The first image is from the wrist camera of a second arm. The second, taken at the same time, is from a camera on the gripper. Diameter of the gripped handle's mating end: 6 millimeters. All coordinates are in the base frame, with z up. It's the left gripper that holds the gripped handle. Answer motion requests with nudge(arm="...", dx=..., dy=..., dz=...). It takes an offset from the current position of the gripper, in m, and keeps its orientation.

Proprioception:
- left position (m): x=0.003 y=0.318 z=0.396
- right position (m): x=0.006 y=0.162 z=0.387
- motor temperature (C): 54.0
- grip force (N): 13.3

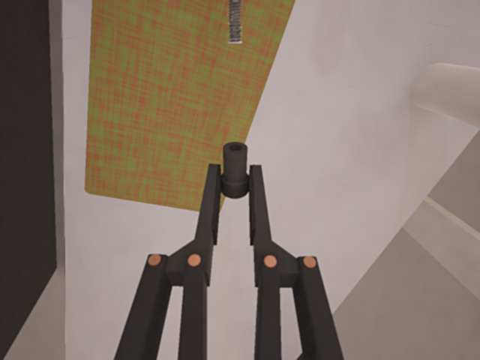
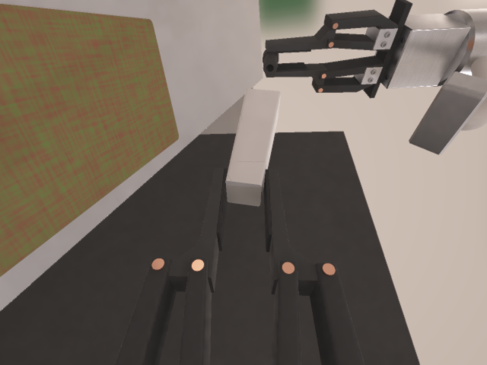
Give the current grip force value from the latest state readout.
13.3 N
